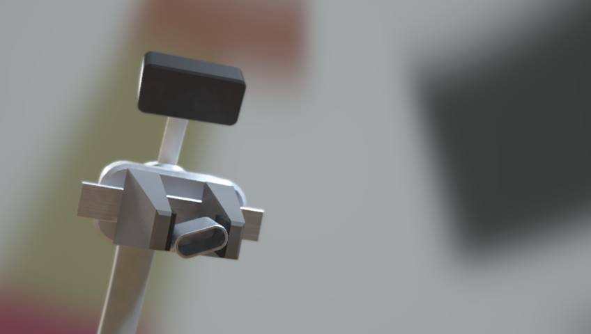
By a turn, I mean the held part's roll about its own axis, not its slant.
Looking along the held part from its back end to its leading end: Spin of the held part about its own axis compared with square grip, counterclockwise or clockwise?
Clockwise

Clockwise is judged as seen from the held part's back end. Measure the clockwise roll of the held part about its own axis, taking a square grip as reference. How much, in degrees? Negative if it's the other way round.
24
